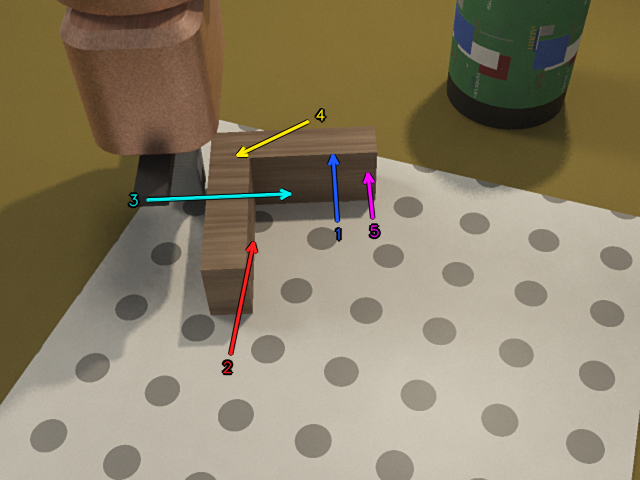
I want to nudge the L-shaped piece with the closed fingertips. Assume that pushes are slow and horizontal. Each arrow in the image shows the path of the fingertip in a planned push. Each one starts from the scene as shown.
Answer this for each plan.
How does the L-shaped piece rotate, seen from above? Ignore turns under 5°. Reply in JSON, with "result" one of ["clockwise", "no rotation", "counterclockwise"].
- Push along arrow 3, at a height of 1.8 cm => {"result": "no rotation"}
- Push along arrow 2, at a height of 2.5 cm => {"result": "no rotation"}
